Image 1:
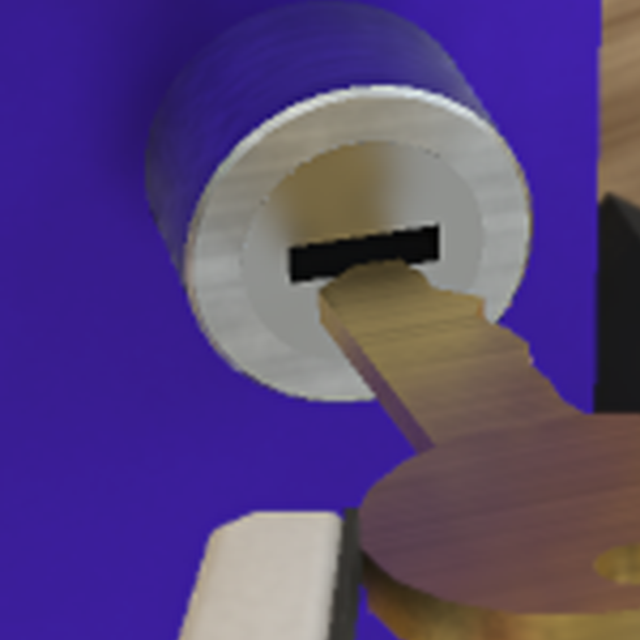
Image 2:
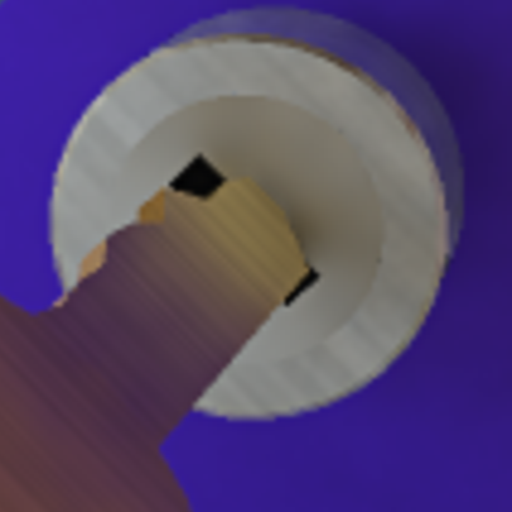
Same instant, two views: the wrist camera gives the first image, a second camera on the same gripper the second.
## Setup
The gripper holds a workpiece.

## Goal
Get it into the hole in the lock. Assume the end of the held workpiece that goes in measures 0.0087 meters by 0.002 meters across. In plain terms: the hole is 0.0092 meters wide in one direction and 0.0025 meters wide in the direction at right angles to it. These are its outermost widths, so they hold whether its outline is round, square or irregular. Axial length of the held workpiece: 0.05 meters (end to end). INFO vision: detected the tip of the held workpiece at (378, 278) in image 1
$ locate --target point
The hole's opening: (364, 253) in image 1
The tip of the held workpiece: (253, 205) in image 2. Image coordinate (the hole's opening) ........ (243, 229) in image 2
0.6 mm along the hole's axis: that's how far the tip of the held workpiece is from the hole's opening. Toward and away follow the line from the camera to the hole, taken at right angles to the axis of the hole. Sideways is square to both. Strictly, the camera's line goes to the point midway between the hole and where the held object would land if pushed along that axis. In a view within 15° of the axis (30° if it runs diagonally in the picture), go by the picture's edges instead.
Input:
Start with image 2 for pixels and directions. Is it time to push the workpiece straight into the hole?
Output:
No. Tilt the workpiece's back end 8 degrees to the right and 8 degrees toward the top of the picture, pivoting on its tip. Move the workpiece 1 mm to the left and 1 mm toward the bottom of the picture. Then guide it straight in.

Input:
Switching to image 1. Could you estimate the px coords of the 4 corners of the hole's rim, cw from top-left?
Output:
(287, 246), (439, 223), (439, 260), (289, 283)

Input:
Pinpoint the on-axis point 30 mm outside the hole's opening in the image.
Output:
(517, 541)

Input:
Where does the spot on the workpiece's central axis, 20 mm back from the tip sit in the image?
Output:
(475, 395)

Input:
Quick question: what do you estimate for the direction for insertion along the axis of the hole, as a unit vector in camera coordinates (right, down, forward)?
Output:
[-0.34, -0.58, 0.74]

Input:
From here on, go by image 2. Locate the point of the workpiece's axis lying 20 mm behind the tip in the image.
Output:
(132, 331)

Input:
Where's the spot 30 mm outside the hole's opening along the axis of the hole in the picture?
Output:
(144, 355)

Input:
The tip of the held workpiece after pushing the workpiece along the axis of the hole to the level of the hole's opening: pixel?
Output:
(255, 203)

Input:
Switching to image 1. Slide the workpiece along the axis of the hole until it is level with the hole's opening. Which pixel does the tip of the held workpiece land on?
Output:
(375, 273)
